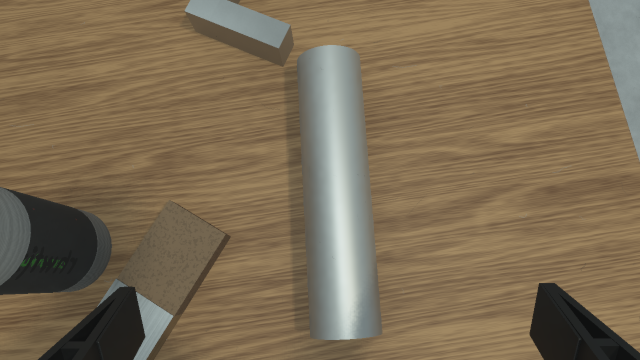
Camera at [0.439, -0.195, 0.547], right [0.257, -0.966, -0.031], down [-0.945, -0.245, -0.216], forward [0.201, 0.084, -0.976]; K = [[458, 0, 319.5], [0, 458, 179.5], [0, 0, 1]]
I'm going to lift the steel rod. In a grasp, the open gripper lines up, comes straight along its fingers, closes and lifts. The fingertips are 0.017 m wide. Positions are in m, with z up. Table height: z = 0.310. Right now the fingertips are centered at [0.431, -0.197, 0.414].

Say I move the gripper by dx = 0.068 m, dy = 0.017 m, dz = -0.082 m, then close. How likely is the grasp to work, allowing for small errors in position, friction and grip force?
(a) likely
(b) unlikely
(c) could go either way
c
